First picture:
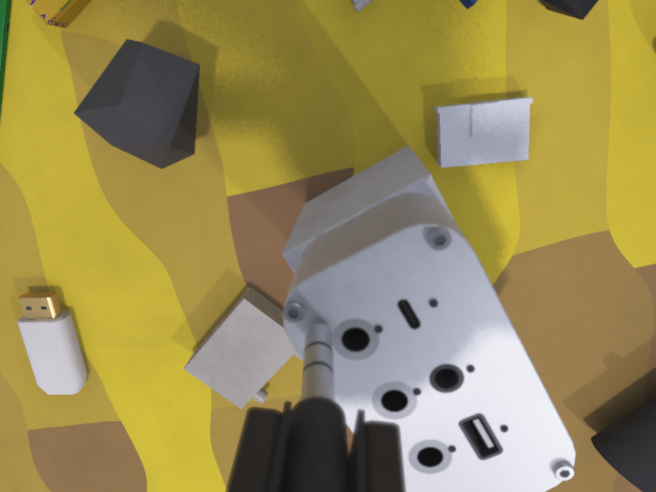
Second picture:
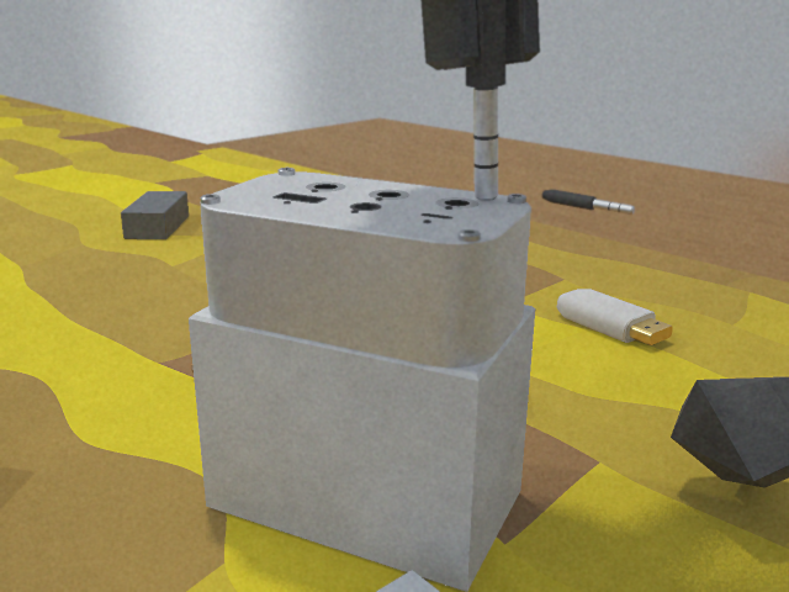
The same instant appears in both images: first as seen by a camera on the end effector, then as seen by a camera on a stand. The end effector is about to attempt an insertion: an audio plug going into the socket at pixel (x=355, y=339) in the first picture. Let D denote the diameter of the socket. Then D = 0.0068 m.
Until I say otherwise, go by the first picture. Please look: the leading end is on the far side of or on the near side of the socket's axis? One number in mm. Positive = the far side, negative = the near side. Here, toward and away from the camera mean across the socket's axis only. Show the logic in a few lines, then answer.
The first picture: leading end at [318, 333], socket at [355, 339]
The second picture: leading end at [486, 198], socket at [457, 203]
Let g be the gap along the axis, d the offset away from the first picture's camera, and s the offset to the right in the first picture
s ≈ -8.9 mm
In the first picture it looks -1.3 mm out along the axis: 0.52 g + 0.85 d + 0.07 s = -1.3
In the second picture it looks 1.4 mm out along the axis: 0.97 g + 0.21 d - 0.15 s = 1.4
Solving: g = 0.3 mm, d = -1.0 mm
So: -1.0

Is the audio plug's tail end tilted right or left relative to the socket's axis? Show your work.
Leading end at [318, 333]
30 mm back along its center line: [317, 420]
If it were straight, that would be at [304, 420]
The difference has a component of 12.7 px right
At about 5.65 px/mm, that's 12.7 / 5.65 = 2.2 mm
Its tail end leans asin(2.2 / 30) = 4° that way, so its leading end points left
So: Right

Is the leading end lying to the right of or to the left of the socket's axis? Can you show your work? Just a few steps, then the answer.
Leading end at [318, 333], socket at [355, 339]
Gap along the axis ≈ 0.3 mm
Pushed straight in, it lands at [319, 332]
Its miss has a component of 37.1 px left
Scale that way ≈ 4.19 px/mm
Offset = 37.1 / 4.19 = 8.9 mm
So: Left
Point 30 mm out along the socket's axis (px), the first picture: [353, 428]
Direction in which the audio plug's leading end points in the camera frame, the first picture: [-0.01, -0.33, 0.94]
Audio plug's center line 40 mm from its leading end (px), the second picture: [485, 43]
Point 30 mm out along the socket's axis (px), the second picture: [461, 86]
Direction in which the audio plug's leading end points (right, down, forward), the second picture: [0.05, 0.91, 0.40]
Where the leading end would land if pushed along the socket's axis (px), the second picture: [486, 199]
